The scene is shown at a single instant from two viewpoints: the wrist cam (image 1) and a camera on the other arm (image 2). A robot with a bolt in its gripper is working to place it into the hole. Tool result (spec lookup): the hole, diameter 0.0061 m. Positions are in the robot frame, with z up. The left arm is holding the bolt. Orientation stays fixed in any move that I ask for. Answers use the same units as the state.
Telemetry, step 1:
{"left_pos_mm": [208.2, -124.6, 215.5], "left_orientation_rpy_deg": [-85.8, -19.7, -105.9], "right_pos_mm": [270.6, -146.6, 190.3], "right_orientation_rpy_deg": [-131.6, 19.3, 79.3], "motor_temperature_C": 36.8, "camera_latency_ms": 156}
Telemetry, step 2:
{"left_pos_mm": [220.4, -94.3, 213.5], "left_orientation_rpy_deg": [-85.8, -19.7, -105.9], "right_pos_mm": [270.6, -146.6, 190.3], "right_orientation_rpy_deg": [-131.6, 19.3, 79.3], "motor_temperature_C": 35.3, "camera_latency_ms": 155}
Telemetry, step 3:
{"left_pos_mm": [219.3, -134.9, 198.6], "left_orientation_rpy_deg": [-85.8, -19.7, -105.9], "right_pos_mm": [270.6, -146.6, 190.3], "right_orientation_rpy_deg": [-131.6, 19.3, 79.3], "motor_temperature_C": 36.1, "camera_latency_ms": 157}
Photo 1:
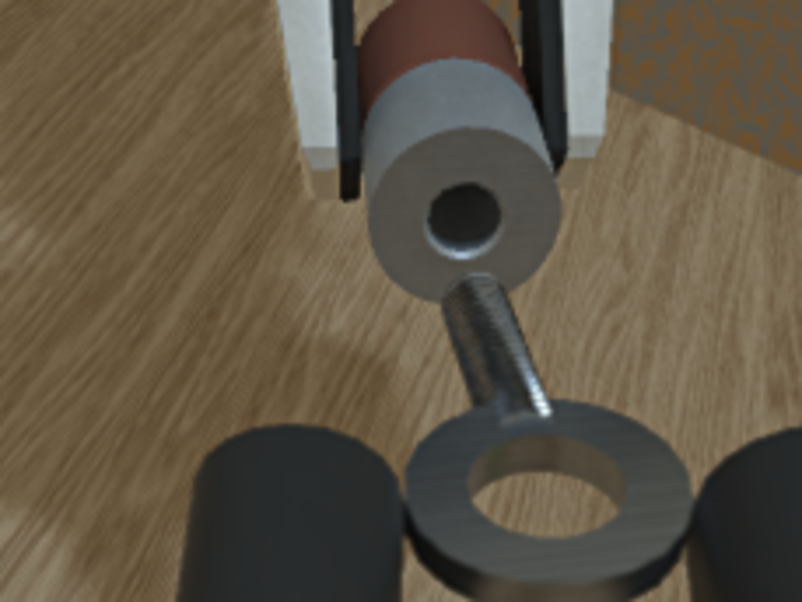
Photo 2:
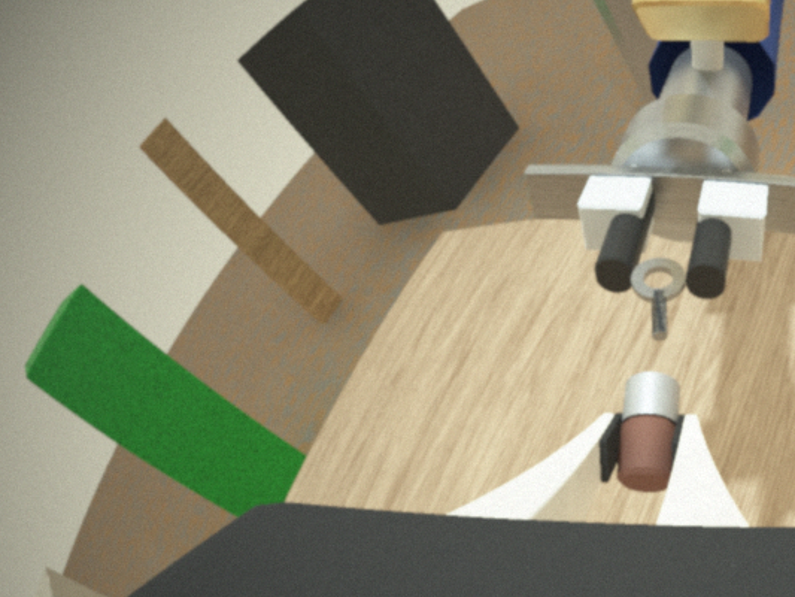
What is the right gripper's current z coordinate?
190.3 mm
